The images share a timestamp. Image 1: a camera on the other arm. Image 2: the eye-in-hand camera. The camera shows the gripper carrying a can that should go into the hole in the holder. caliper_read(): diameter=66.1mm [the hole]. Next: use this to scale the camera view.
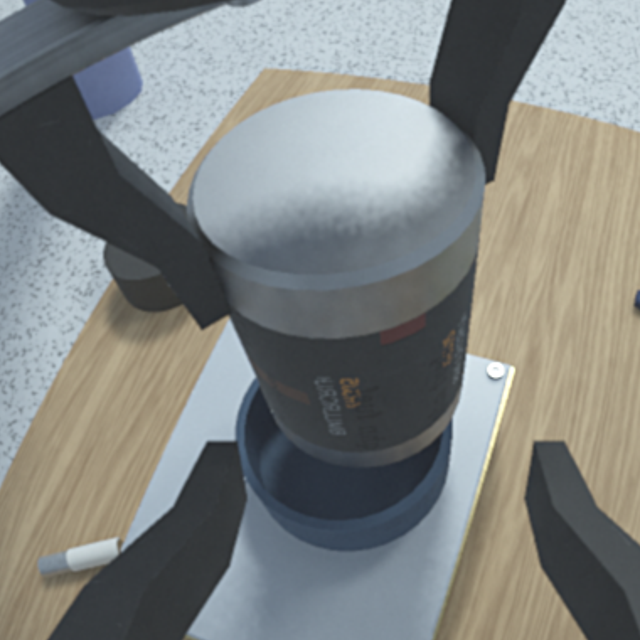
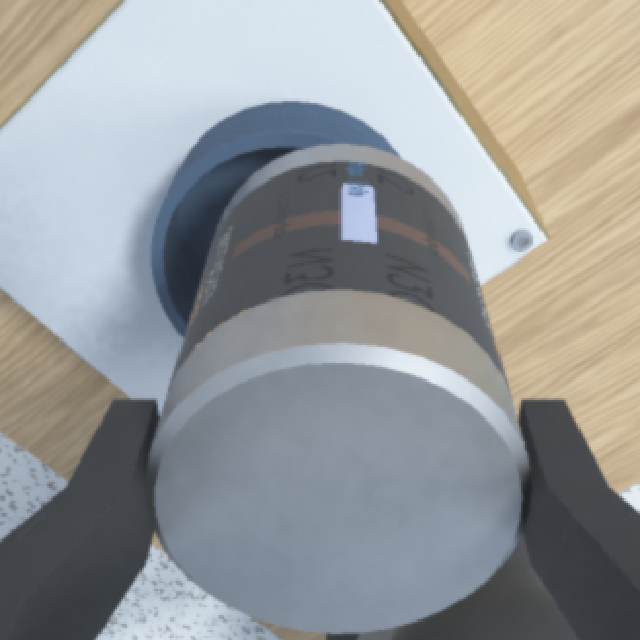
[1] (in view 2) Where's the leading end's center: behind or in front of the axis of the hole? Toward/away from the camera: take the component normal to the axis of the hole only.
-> In front
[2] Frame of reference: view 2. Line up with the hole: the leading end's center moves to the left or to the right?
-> Left
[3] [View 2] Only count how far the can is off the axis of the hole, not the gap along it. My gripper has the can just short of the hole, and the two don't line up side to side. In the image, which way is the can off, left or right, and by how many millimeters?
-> Right, 12.5 mm
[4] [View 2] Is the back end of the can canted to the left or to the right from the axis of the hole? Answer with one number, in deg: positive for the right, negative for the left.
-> 0
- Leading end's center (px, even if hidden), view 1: [364, 379]
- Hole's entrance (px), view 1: [342, 423]
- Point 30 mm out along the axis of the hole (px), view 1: [330, 377]
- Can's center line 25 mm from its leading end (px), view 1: [357, 335]
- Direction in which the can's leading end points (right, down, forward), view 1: [0.04, 0.37, 0.93]
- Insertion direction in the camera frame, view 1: [0.04, 0.37, 0.93]
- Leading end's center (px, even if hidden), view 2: [340, 269]
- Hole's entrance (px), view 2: [291, 274]
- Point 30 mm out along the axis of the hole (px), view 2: [284, 333]
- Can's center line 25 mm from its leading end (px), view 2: [340, 319]
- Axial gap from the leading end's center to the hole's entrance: 8.4 mm
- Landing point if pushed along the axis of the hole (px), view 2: [341, 254]
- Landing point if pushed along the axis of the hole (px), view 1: [366, 391]
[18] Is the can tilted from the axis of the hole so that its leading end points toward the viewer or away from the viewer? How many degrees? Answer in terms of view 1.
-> 0°
